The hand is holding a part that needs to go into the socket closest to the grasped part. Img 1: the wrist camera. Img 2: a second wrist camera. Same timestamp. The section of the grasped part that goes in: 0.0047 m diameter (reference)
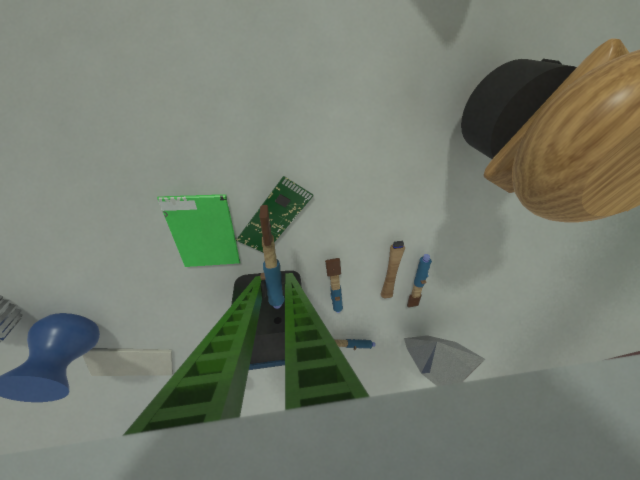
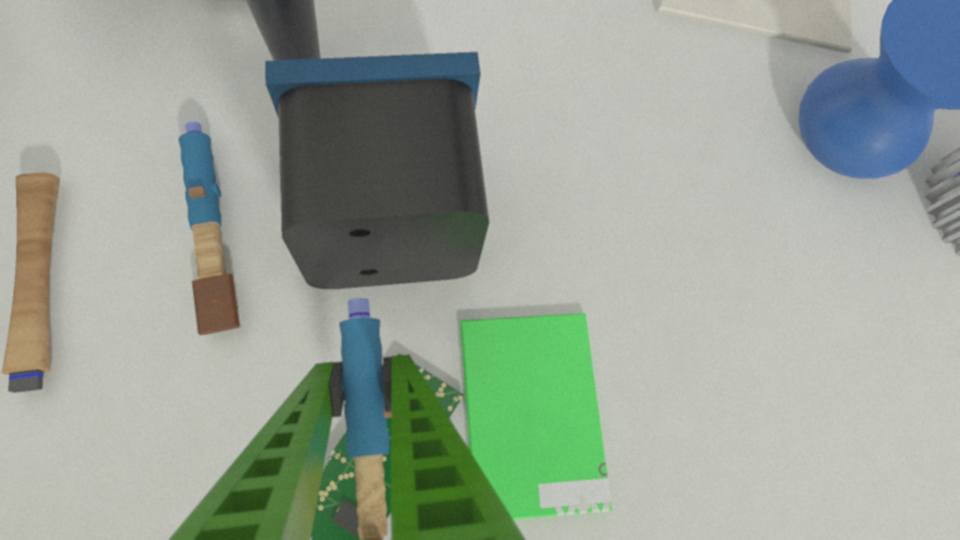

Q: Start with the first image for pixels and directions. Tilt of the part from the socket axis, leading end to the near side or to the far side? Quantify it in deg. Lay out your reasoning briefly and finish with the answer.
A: If it were straight, the part would be seen about 37° from end-on
It's seen about 39° from end-on
Its rear end leans 39 - 37 = 2° to the far side, so its leading end points to the near side
Final answer: 2 degrees to the near side
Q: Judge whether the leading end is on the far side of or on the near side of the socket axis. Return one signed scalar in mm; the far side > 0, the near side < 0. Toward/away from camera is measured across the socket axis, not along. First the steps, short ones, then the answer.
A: The first image: leading end at (277, 305), socket at (277, 320)
The second image: leading end at (358, 300), socket at (359, 233)
Let g be the gap along the axis, d the offset away from the first image's camera, and s the offset to the right in the first image
s ≈ 1.2 mm
In the first image it looks 8.4 mm out along the axis: 0.56 g + 0.83 d - 0.01 s = 8.4
In the second image it looks 14.6 mm out along the axis: 0.93 g + 0.36 d + 0.06 s = 14.6
Solving: g = 15.8 mm, d = -0.5 mm
Final answer: -0.5
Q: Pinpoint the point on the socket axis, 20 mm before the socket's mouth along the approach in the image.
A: (274, 300)
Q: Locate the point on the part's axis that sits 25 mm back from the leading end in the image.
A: (272, 274)
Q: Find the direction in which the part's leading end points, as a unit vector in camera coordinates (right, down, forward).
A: [-0.01, 0.79, 0.61]
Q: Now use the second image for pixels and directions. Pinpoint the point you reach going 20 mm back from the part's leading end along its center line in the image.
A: (364, 392)
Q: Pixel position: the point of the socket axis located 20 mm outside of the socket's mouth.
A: (365, 318)
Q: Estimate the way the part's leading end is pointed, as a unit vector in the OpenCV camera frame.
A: [-0.11, -0.96, 0.26]
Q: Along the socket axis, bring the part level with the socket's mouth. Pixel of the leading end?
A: (354, 232)
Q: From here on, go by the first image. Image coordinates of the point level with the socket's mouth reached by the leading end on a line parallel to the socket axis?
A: (279, 320)
